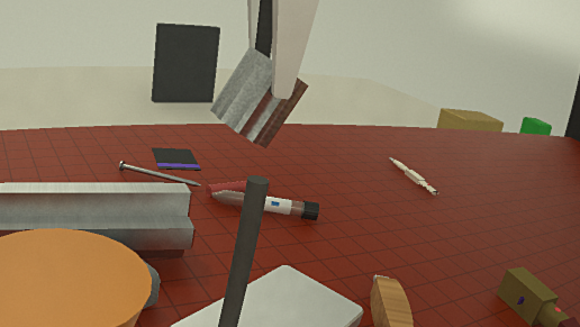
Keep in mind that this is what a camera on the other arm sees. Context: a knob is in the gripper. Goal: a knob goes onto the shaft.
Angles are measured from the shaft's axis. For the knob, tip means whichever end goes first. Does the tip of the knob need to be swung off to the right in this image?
Yes.
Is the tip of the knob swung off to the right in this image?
No.
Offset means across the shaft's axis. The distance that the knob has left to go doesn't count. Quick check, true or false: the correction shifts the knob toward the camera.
False
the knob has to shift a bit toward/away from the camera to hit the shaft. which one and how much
away, 23.2 mm
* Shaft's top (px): (258, 179)
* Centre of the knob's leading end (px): (238, 127)
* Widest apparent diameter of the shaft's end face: 22 px
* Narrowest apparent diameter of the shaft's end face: 8 px
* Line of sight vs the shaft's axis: 69°
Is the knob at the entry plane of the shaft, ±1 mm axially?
No
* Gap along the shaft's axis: 21.9 mm
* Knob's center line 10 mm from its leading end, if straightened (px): (243, 88)
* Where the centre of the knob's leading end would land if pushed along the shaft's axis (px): (226, 205)
